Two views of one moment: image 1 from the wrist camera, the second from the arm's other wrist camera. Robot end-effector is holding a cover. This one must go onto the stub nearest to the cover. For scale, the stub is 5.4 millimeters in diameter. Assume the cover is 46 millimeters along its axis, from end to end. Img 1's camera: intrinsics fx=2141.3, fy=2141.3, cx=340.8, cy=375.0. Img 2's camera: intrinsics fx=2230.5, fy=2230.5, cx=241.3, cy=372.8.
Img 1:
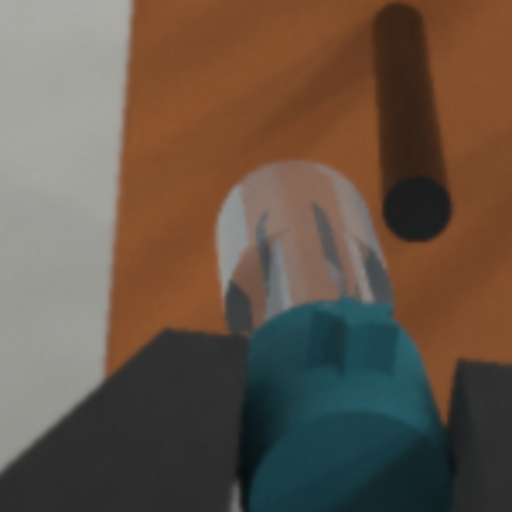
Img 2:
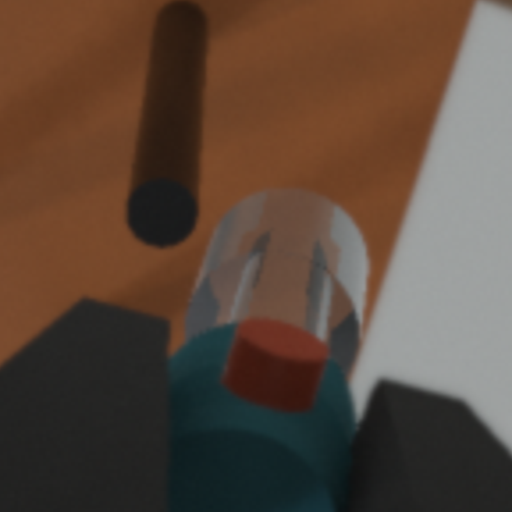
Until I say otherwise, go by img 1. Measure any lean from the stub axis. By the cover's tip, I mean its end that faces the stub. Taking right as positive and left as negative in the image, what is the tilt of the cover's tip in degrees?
-5°
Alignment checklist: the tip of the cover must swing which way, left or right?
right
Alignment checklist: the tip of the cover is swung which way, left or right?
left
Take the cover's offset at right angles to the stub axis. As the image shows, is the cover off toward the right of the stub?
No
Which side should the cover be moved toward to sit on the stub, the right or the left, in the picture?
right
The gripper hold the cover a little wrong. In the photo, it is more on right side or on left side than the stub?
Left side
